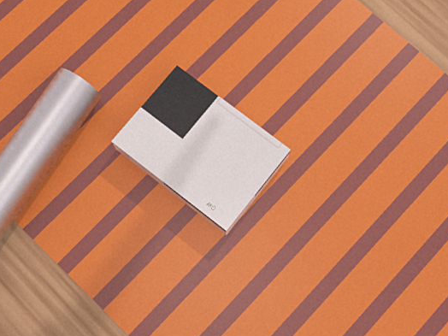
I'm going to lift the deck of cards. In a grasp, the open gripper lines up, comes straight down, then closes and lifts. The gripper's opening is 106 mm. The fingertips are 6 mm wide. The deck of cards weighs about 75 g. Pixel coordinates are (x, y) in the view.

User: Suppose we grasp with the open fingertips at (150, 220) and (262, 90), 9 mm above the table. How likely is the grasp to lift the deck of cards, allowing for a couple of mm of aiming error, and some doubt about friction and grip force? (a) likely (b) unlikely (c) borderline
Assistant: a
